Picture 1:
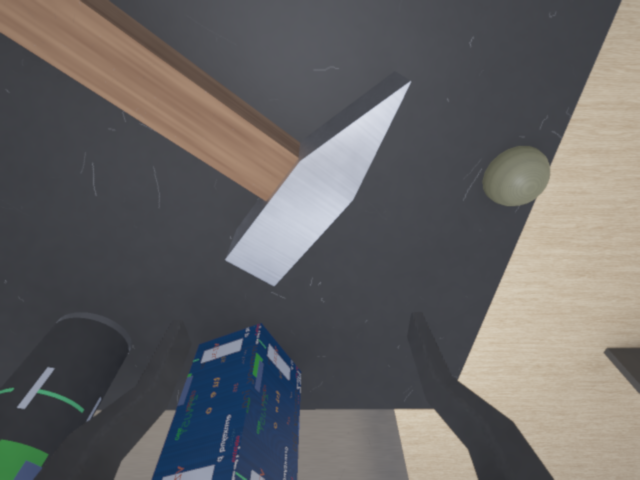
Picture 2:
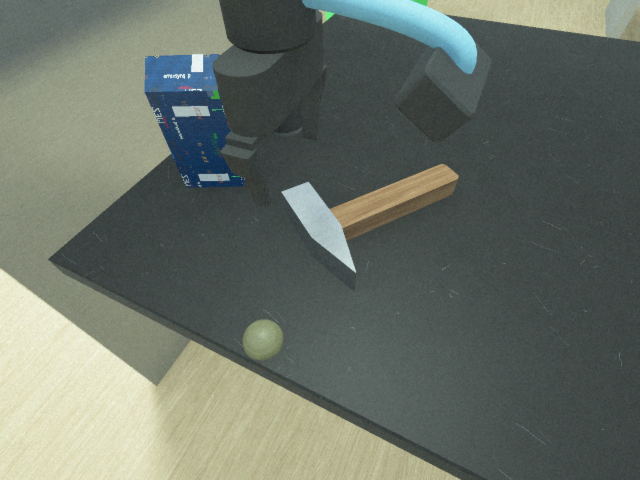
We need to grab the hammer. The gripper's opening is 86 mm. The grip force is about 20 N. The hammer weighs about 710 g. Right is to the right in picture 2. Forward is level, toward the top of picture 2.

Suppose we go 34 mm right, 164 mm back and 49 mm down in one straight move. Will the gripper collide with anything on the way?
No
